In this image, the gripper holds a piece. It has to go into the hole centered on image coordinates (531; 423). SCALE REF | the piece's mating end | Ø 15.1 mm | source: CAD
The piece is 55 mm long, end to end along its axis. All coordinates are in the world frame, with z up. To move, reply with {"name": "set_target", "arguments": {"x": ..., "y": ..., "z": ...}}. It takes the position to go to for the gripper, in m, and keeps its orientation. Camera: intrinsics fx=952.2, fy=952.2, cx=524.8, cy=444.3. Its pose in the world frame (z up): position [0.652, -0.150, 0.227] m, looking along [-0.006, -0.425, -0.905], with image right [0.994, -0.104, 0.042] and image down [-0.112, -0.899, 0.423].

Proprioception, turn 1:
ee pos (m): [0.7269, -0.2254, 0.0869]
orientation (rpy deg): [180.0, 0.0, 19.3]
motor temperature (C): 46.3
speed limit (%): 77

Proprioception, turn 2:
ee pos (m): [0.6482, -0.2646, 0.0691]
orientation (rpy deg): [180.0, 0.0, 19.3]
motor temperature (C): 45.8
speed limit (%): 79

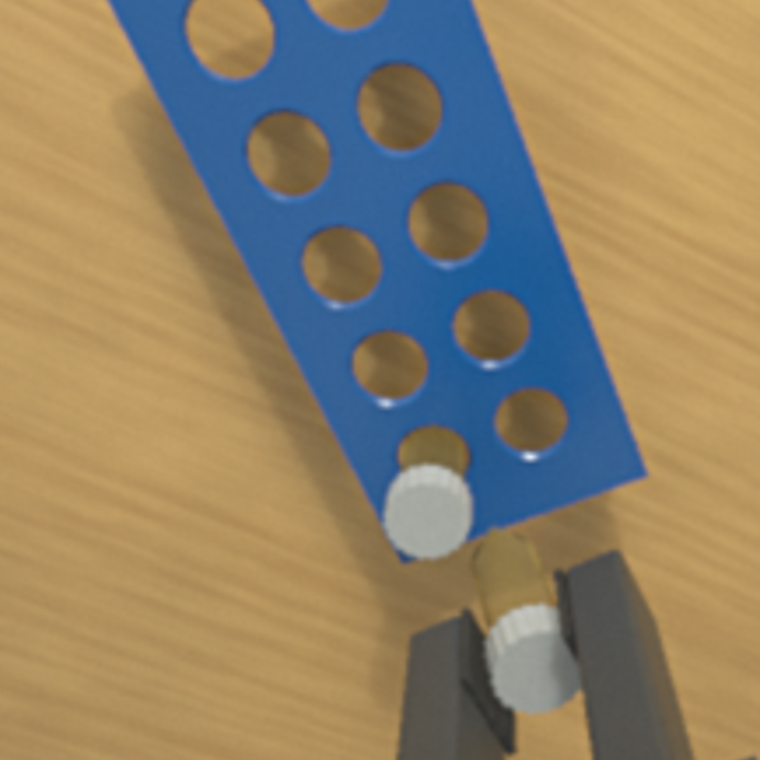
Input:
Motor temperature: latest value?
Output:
45.8 C
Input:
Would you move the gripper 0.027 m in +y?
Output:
{"name": "set_target", "arguments": {"x": 0.6482, "y": -0.2376, "z": 0.0691}}
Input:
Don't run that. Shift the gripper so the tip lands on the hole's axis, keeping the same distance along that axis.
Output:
{"name": "set_target", "arguments": {"x": 0.6601, "y": -0.2430, "z": 0.0691}}
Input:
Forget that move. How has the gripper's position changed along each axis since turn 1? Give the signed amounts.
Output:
[-0.0787, -0.0392, -0.0178]
